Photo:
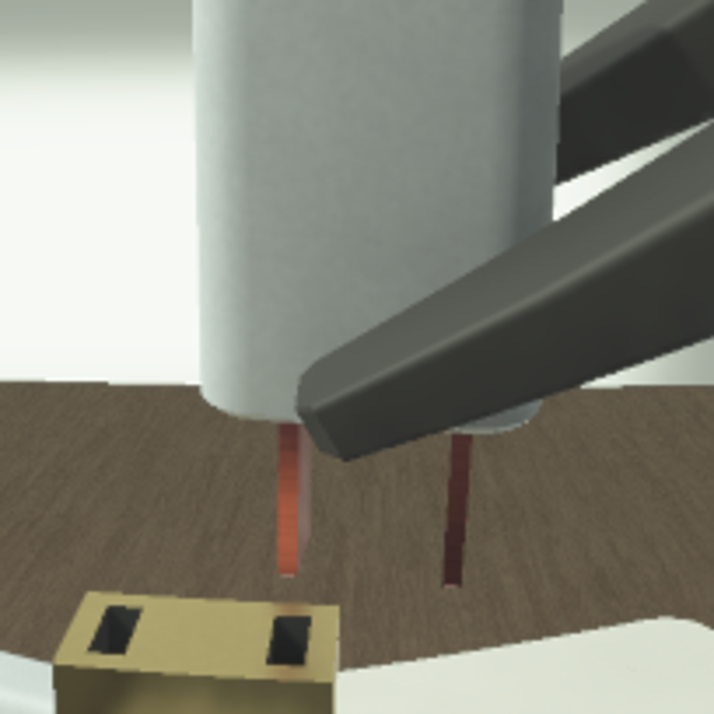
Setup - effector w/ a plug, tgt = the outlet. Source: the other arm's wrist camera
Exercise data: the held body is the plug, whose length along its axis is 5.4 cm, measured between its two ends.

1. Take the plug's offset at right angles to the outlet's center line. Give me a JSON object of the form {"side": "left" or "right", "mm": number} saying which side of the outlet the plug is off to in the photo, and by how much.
{"side": "right", "mm": 12.9}
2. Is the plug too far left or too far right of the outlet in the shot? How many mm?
Right, 12.9 mm
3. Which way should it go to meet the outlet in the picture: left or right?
Left
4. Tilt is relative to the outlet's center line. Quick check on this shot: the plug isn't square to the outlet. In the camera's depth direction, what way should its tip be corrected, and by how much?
Toward the camera, 6°
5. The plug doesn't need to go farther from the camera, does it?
No, it doesn't.
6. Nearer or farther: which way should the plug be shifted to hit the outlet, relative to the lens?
Nearer
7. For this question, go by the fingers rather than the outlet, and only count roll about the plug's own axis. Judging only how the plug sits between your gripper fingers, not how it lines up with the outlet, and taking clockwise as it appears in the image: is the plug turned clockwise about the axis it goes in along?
Yes
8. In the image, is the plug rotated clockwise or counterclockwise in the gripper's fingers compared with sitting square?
clockwise
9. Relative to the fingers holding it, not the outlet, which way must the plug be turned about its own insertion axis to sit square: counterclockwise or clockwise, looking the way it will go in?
Counterclockwise
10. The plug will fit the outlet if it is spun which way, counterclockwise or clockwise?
counterclockwise
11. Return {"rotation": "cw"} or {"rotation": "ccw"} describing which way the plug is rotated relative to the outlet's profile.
{"rotation": "cw"}
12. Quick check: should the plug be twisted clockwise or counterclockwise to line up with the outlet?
counterclockwise
